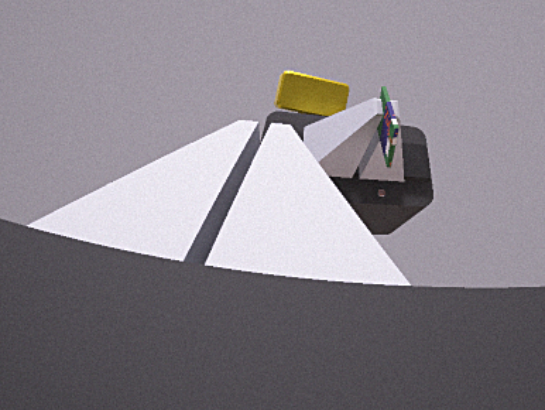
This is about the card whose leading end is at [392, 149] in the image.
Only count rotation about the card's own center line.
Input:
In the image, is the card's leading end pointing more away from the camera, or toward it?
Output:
Toward
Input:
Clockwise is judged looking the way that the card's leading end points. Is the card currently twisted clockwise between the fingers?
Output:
Yes
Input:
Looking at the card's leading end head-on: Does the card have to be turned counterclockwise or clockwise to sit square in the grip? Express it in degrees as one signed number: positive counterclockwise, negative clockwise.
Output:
-10
